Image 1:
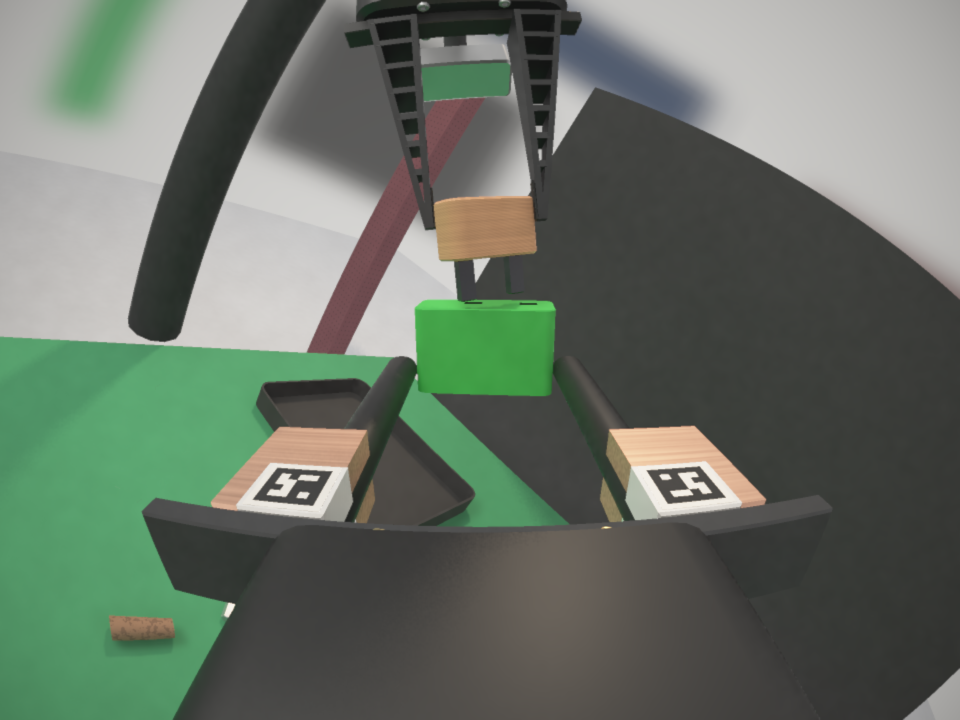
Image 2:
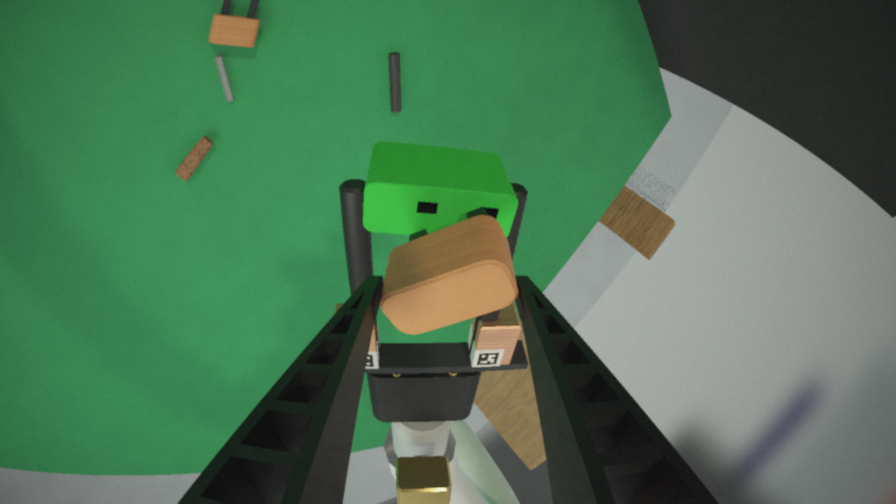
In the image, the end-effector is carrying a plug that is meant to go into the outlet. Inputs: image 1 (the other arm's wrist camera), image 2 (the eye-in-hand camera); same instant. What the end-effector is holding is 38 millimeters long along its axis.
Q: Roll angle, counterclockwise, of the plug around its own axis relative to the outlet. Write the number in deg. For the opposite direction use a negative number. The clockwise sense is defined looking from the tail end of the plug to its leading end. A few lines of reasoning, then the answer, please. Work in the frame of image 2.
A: Across its leading end, its midline runs from (412, 238) to (485, 209)
Matched to the outlet, that would run from (407, 219) to (487, 229)
So it's rolled about 34° counterclockwise
Answer: 34
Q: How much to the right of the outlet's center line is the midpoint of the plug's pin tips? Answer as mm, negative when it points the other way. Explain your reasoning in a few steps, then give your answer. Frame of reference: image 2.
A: Leading end at (448, 224), outlet at (458, 210)
Gap along the axis ≈ 3.3 mm
Pushed straight in, it lands at (447, 218)
Its miss has a component of 12.1 px left
Scale that way ≈ 2.82 px/mm
Offset = 12.1 / 2.82 = 4.3 mm
Answer: -4.3
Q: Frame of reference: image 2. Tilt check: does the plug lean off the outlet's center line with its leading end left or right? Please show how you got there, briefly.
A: Leading end at (448, 224)
30 mm back along its center line: (448, 282)
If it were straight, that would be at (456, 285)
The difference has a component of 7.7 px left
At about 3.44 px/mm, that's 7.7 / 3.44 = 2.2 mm
Its tail end leans asin(2.2 / 30) = 4° that way, so its leading end points right
Answer: right
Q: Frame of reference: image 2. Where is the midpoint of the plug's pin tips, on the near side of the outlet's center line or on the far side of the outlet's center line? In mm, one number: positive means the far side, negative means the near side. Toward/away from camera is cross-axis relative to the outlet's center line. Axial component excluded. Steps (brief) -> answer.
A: Image 2: leading end at (448, 224), outlet at (458, 210)
Image 1: leading end at (492, 296), outlet at (500, 303)
Let g be the gap along the axis, d the offset away from image 2's camera, and s the offset to the right in image 2
s ≈ -4.3 mm
In image 2 it looks 4.1 mm out along the axis: 0.57 g + 0.82 d + 0.02 s = 4.1
In image 1 it looks 2.6 mm out along the axis: 0.98 g - 0.17 d + 0.05 s = 2.6
Solving: g = 3.4 mm, d = 2.8 mm
Answer: 2.8
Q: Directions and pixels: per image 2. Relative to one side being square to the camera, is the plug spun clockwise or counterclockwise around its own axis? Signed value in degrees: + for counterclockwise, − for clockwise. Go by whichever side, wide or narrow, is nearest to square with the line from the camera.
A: 25
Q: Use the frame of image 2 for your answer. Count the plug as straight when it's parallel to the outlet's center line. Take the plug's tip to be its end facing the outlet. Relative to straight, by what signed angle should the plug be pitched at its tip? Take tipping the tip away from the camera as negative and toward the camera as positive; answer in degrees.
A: +3°
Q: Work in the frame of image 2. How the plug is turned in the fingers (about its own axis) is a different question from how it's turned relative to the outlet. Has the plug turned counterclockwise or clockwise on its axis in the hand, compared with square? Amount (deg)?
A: 25 deg counterclockwise
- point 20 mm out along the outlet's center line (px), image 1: (501, 253)
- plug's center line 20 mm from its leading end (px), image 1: (487, 245)
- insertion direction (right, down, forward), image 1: [0.00, 0.95, 0.30]
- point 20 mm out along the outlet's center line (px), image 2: (464, 246)
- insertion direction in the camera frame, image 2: [-0.08, -0.65, 0.76]
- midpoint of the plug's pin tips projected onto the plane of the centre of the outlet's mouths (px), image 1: (492, 305)
